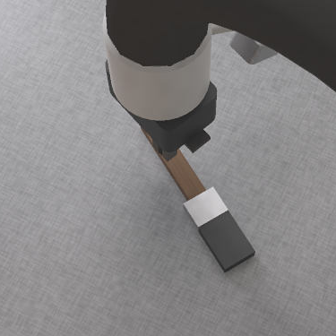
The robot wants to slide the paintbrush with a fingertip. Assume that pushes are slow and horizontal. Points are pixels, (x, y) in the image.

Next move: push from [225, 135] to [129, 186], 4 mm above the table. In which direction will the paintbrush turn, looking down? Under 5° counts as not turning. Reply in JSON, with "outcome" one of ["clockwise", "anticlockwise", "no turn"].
{"outcome": "anticlockwise"}
